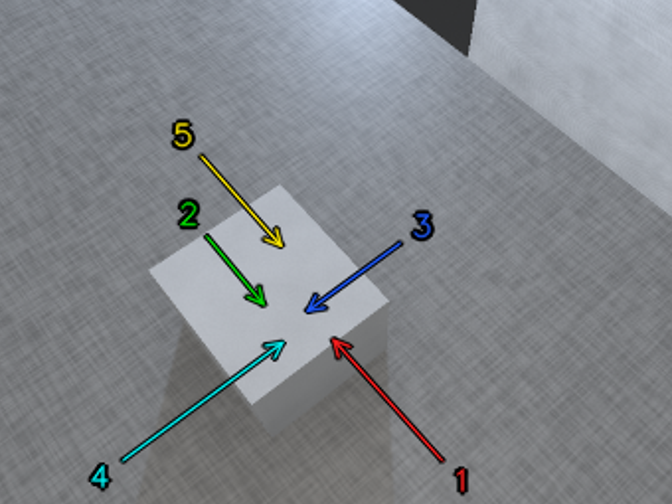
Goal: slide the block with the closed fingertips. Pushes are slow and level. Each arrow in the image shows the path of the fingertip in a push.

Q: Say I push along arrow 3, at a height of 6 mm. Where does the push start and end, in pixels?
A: From [400, 243] to [307, 310]

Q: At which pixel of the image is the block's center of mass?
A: [276, 312]

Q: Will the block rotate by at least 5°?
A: No
